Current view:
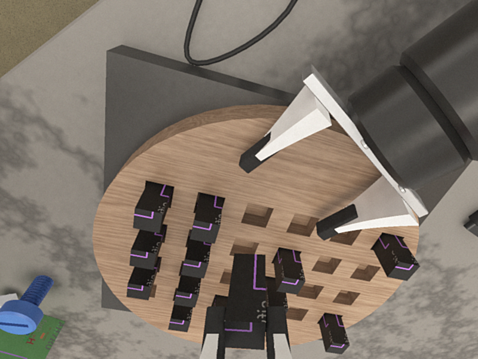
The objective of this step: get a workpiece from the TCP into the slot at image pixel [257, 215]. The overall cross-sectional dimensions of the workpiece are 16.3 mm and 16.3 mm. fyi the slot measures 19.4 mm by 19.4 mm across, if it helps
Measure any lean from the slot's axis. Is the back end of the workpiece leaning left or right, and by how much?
Left, 4°
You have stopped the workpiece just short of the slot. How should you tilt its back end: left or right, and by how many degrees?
Right, 4°
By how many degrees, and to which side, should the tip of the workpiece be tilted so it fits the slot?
4° to the left
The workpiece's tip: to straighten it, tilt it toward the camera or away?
Toward, by 7°.
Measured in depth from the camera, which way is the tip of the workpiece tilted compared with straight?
Away from the camera
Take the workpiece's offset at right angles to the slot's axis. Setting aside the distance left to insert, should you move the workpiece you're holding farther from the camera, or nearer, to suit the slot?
Farther
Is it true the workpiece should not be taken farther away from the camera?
No
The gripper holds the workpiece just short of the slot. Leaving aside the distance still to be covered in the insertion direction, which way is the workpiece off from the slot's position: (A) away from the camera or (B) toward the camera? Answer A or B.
B
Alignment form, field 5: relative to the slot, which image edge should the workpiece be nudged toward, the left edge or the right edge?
Right edge
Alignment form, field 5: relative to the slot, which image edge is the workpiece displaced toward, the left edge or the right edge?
Left edge
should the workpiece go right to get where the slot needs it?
yes
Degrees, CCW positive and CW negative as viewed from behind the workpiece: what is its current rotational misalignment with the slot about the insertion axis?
16°
